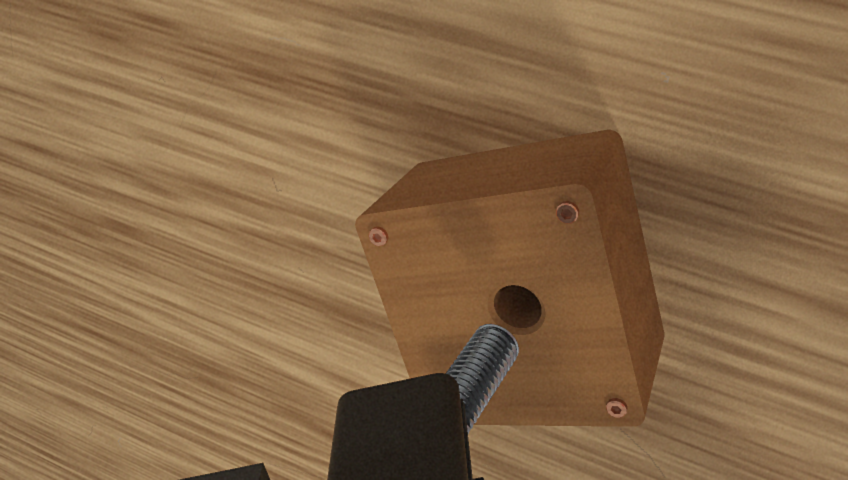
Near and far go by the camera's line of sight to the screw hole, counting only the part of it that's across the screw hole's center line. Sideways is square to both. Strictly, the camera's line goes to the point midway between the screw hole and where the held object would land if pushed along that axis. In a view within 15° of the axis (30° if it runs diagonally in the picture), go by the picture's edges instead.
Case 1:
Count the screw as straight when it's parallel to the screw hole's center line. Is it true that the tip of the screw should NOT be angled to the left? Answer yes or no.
no
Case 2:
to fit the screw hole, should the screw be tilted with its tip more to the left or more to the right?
left
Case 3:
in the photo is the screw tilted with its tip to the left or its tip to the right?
right
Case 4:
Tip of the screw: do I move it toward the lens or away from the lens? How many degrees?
Away from the lens, 5.2°
